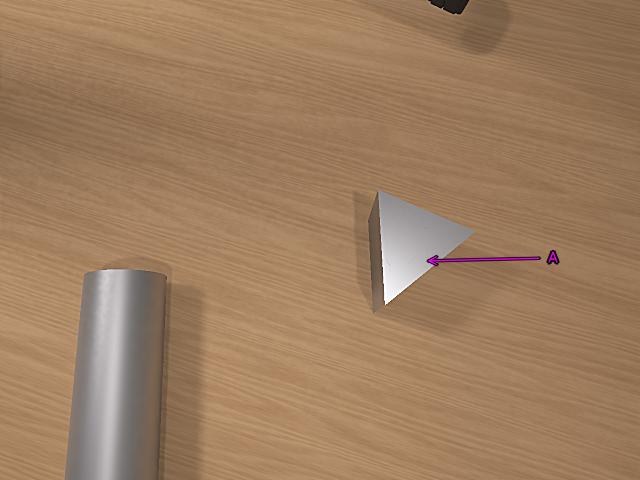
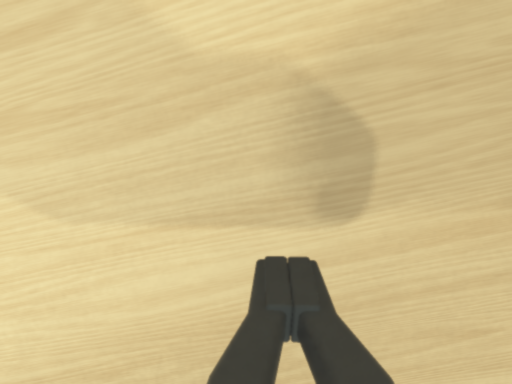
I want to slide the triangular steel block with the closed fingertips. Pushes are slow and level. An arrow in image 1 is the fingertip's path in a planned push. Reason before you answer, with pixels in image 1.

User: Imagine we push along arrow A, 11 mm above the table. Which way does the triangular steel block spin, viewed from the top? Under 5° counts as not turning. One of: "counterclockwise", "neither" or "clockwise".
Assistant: Center of mass: (403, 252)
Path: (539, 258) to (428, 260)
Looking along the push, its line passes 2 mm left of the center of mass.
The fingertip meets that side 53° from head-on, so it slides along it, and the force ends up right of the center of mass.
That turns it counterclockwise.
Answer: counterclockwise
